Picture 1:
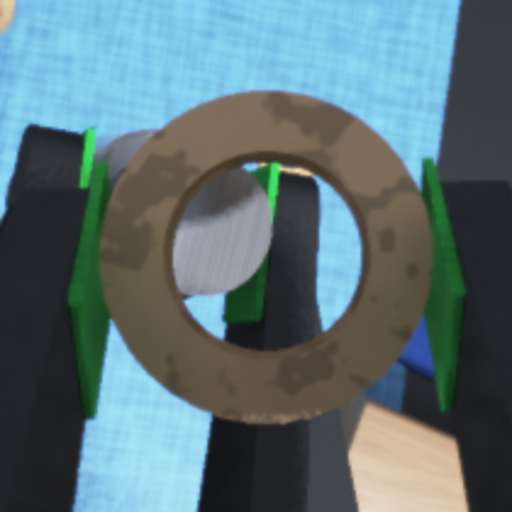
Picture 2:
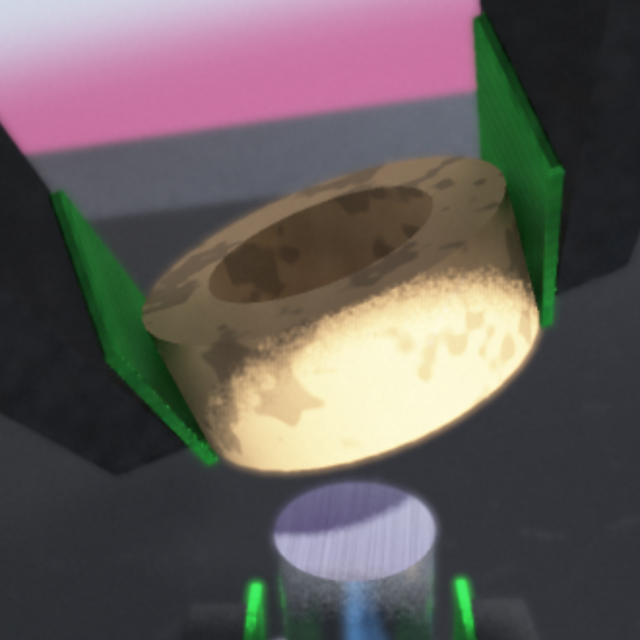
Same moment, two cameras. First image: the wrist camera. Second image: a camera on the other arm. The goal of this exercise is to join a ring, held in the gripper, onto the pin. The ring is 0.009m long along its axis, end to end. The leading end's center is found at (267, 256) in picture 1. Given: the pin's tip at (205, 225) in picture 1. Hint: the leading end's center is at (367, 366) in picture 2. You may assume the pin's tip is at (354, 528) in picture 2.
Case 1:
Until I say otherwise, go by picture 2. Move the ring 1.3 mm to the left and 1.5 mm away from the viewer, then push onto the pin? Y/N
No. Swing the ring's rear end 19 degrees to the right, pivoting on its leading end. Then make that move, and push it straight on.
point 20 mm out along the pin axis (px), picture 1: (277, 238)
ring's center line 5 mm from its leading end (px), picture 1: (267, 255)
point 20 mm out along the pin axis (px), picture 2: (345, 277)
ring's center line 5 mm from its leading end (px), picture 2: (340, 297)
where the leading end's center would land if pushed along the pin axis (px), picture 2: (371, 540)
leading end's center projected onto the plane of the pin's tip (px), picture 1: (216, 244)
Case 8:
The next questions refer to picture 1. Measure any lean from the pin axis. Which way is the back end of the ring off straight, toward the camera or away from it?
Toward the camera, by 19°.
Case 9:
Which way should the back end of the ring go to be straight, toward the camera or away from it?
Away from the camera, by 19°.
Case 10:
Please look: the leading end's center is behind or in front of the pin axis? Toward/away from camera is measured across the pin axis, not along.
behind
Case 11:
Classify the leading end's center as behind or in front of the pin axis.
behind
